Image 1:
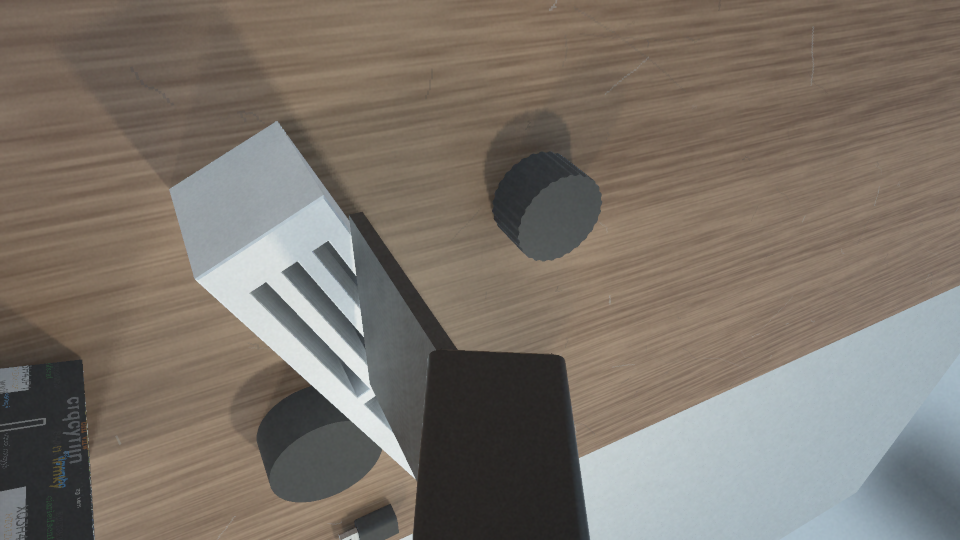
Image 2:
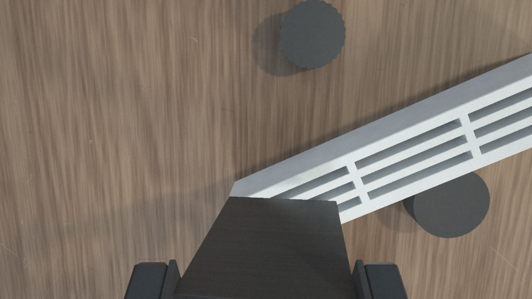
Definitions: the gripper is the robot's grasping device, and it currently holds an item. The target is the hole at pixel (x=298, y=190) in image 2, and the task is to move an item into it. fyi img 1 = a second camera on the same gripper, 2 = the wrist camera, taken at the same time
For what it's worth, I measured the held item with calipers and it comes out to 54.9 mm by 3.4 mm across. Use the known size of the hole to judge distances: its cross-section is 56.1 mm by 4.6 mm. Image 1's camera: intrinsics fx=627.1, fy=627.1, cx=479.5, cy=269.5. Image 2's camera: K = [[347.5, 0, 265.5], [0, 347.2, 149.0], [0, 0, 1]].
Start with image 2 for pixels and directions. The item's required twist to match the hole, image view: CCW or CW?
CCW
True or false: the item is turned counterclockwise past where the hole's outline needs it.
False
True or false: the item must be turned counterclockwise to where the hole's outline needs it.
True
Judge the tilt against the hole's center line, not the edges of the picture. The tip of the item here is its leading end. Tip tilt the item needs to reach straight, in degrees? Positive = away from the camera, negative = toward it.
+2°
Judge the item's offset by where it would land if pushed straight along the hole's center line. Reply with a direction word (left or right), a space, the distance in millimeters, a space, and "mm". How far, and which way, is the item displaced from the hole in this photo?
left 9.2 mm
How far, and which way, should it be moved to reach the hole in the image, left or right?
9.2 mm right
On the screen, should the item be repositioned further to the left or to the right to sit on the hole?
It should be repositioned further to the right.
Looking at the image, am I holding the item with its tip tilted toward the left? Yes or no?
No
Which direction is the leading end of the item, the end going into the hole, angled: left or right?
right
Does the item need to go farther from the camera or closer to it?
Closer to the camera, by 2.7 mm.
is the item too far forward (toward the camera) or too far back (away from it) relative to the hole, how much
too far back, 2.7 mm
